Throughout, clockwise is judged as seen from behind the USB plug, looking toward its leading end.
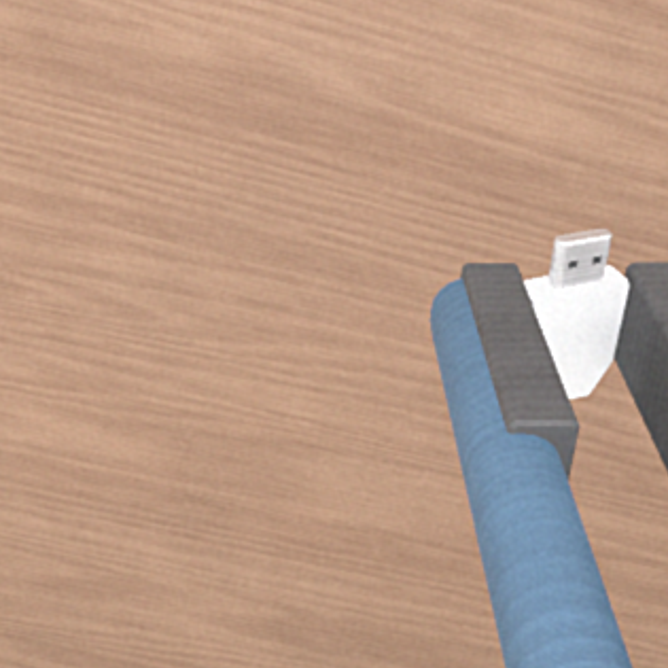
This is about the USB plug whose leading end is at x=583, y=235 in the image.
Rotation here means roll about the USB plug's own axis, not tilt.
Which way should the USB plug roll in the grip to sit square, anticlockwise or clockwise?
Anticlockwise

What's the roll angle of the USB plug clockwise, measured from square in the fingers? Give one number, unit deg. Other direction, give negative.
18
